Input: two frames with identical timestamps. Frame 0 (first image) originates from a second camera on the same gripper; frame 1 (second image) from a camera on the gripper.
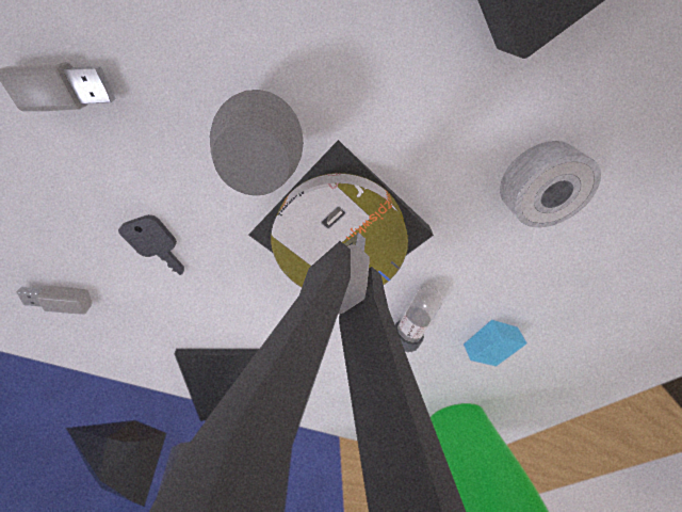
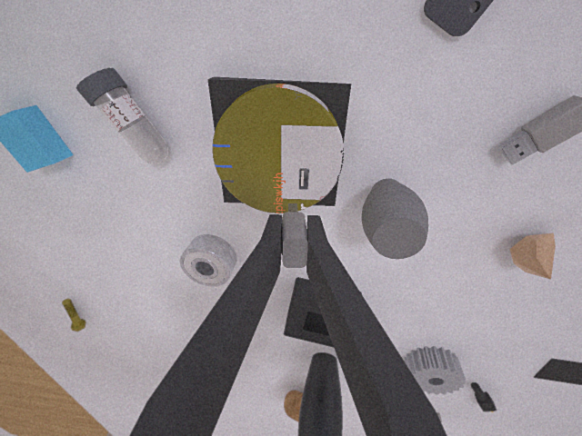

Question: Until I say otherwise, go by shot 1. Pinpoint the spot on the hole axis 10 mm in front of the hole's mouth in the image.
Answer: (332, 228)

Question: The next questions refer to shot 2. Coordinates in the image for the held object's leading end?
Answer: (292, 213)

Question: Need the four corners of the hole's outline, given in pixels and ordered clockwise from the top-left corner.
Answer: (299, 168), (309, 169), (307, 189), (298, 189)

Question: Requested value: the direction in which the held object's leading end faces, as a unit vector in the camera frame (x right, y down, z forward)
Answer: [-0.03, -0.49, 0.87]

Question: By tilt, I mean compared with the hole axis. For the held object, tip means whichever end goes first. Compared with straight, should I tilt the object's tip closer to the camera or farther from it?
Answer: Closer to the camera.

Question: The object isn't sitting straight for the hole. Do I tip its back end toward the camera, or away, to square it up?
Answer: Away

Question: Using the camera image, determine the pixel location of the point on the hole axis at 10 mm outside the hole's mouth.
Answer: (304, 187)

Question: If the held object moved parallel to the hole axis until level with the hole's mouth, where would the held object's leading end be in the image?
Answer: (293, 190)

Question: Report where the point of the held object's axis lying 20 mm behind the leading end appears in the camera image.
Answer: (293, 235)

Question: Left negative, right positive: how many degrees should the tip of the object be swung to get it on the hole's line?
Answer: 3°

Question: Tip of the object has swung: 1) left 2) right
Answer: 1

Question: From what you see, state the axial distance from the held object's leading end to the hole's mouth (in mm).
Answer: 24.7

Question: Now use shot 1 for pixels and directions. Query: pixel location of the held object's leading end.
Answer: (352, 243)

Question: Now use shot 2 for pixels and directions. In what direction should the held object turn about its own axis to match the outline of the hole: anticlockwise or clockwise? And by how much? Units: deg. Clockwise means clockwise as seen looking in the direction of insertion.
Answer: 1° clockwise

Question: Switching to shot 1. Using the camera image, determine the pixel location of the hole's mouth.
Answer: (333, 217)

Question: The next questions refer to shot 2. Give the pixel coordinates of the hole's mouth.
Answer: (303, 179)

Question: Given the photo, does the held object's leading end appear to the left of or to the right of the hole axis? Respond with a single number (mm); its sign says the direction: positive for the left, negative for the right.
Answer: 6.0

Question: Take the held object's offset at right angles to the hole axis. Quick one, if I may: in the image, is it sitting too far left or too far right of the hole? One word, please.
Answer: left

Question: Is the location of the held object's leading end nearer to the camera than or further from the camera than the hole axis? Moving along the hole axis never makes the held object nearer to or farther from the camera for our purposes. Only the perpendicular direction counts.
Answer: Further

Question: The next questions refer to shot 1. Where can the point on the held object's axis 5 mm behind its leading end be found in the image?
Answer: (350, 250)

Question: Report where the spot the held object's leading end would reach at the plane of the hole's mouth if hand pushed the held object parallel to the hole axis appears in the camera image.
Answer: (352, 215)
